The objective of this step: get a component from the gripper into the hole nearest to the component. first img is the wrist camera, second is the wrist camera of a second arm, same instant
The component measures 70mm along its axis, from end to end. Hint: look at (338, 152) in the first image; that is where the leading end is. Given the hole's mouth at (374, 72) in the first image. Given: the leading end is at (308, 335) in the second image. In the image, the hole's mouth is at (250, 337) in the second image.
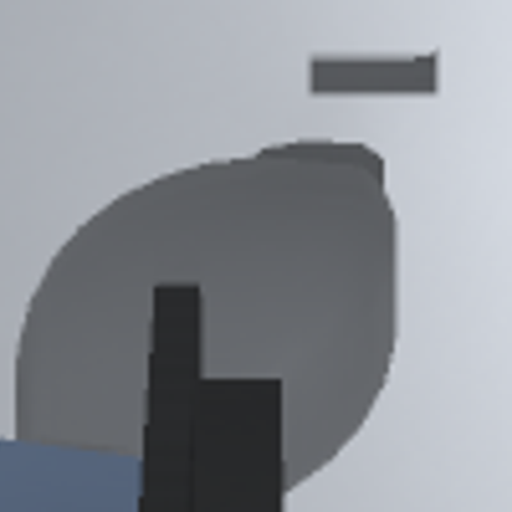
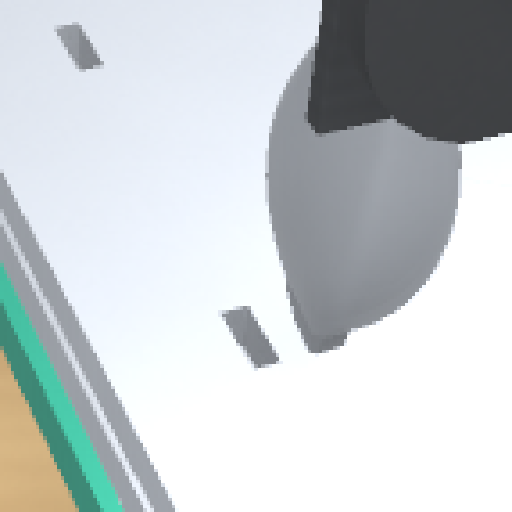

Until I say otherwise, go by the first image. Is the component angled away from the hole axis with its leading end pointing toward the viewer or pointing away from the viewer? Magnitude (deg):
Away, 5°
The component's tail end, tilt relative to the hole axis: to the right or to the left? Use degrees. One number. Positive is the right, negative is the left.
-15
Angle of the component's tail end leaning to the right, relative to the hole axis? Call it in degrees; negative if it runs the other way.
-15
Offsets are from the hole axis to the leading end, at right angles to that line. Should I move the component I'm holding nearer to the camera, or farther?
I should move it nearer.
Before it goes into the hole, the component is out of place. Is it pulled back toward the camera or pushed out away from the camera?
Pushed out
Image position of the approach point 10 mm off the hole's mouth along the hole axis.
(381, 153)
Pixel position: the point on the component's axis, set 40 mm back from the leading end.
(101, 491)
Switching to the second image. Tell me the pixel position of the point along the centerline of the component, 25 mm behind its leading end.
(362, 170)
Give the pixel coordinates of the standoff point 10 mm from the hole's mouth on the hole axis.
(261, 249)
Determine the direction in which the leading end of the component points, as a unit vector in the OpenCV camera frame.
[-0.12, 0.44, 0.89]
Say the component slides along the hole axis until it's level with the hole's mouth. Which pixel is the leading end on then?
(307, 340)
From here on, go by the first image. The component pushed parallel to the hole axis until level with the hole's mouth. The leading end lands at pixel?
(337, 147)
